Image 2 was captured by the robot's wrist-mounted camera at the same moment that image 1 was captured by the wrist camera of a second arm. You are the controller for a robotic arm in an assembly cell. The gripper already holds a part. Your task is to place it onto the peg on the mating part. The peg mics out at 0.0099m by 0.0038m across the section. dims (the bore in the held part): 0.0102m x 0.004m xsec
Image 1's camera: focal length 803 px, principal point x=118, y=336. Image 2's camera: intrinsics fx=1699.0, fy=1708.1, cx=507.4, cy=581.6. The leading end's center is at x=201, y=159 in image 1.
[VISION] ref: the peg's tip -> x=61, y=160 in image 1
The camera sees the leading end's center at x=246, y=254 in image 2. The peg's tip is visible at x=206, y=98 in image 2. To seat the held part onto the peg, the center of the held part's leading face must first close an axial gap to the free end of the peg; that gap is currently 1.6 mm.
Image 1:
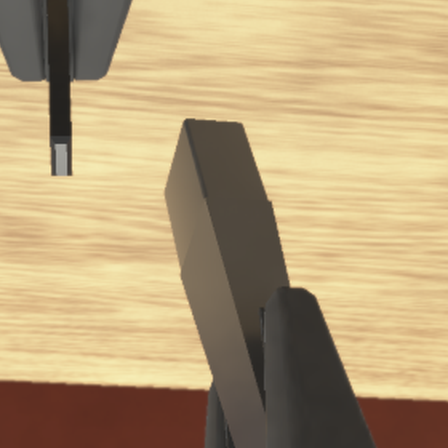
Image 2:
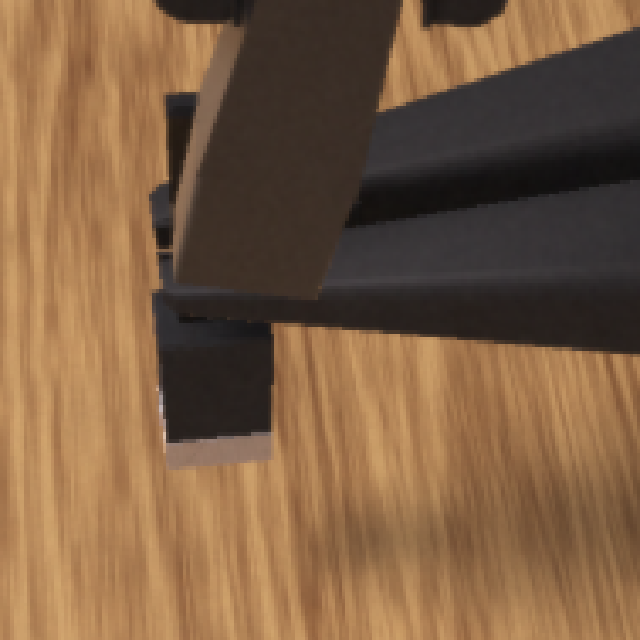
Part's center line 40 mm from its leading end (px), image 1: x=251, y=339
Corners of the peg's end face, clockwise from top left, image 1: x=55, y=144, x=66, y=144, x=67, y=176, x=56, y=176
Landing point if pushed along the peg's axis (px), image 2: x=246, y=262
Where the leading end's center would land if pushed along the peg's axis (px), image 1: x=200, y=152

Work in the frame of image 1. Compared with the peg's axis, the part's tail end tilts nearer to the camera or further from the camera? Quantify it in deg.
Nearer, 9°

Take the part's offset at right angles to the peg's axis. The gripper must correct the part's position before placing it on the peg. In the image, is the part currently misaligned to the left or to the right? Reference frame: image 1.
To the right

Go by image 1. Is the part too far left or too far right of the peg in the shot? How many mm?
Right, 24.2 mm

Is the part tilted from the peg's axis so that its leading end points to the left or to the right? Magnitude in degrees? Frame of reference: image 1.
Left, 4°

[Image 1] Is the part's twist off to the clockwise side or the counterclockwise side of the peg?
clockwise

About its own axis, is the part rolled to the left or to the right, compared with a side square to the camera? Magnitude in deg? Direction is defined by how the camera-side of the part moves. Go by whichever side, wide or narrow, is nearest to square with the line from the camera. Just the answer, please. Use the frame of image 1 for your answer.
Right, 26°

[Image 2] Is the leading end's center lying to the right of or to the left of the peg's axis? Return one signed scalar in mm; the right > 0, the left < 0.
4.3

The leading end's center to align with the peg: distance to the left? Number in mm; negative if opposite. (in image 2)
4.3
